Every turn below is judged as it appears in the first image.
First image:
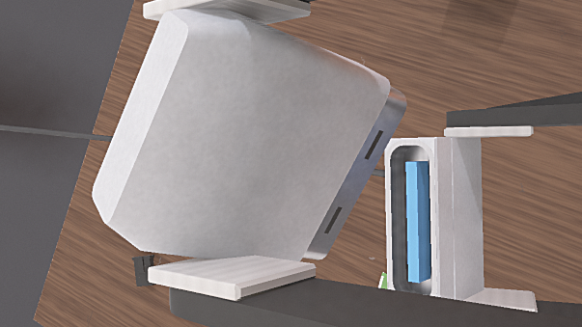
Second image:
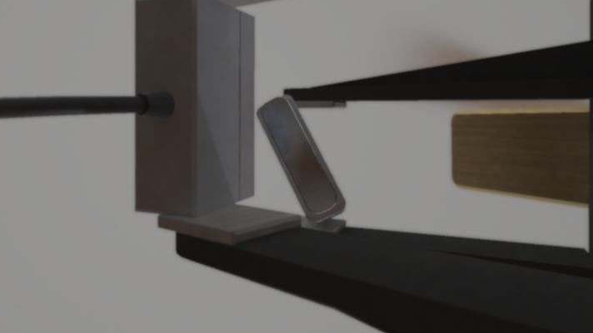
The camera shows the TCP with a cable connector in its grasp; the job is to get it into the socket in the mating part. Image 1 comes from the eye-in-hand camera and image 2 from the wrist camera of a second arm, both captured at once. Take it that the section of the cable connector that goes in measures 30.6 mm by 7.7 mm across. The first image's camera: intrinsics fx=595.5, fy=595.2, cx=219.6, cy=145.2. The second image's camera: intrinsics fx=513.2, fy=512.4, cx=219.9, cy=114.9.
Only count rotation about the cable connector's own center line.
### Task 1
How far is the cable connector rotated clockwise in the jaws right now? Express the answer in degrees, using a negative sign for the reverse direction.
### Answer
28
